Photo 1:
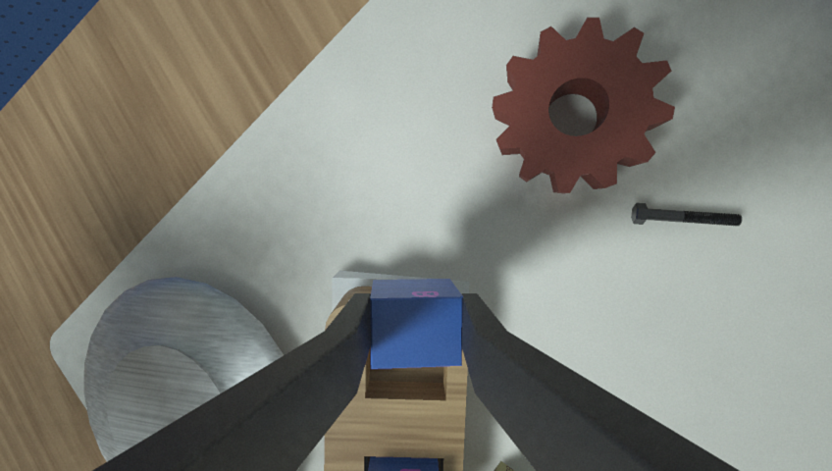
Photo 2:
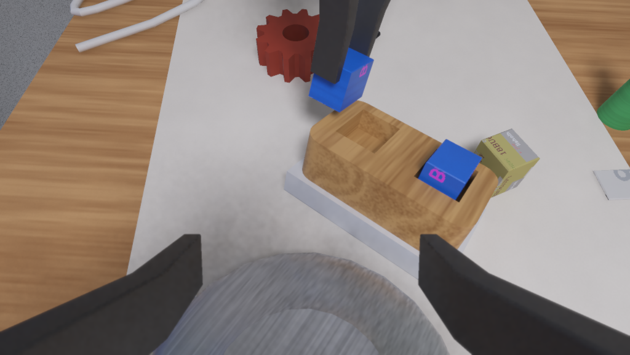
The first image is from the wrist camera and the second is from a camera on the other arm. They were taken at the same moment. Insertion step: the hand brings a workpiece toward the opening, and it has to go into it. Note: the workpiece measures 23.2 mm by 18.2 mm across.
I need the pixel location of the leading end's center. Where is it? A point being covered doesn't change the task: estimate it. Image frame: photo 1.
(411, 308)
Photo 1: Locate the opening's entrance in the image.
(406, 367)
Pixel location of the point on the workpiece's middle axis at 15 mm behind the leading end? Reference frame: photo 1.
(415, 324)
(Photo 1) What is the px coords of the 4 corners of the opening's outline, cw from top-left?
(366, 334), (448, 336), (446, 400), (365, 398)
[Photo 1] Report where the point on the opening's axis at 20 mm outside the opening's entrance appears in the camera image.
(404, 400)
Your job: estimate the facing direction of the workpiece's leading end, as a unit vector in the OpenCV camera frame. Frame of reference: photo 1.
[-0.07, -0.11, 0.99]
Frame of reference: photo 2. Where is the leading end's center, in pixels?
(335, 97)
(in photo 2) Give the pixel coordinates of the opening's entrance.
(368, 130)
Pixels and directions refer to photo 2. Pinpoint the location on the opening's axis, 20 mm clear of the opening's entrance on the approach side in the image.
(380, 95)
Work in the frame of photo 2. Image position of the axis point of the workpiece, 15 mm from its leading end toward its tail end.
(343, 69)
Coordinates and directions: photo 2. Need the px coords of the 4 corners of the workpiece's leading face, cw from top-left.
(309, 96), (332, 83), (360, 97), (339, 112)
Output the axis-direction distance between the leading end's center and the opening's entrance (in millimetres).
7
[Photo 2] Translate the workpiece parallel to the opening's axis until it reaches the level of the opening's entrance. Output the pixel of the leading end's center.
(332, 108)
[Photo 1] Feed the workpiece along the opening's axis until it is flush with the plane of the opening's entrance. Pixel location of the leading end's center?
(411, 301)
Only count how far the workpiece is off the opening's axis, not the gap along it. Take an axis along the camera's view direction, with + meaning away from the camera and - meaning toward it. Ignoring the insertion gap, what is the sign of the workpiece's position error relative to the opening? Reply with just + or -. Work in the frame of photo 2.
+
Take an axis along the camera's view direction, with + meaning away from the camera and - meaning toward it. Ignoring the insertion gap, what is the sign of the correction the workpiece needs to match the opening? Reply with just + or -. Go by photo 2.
-
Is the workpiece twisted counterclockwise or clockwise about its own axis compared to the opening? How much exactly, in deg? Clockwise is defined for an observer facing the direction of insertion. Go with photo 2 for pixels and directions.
2 degrees counterclockwise
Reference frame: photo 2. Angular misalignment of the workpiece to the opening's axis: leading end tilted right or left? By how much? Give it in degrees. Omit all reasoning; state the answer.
2 degrees left
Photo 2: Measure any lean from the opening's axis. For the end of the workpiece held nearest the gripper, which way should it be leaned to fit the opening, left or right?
left
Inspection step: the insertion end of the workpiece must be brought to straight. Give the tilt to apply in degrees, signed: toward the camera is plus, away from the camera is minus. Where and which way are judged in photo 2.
-4°
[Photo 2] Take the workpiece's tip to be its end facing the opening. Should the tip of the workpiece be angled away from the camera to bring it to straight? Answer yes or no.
yes
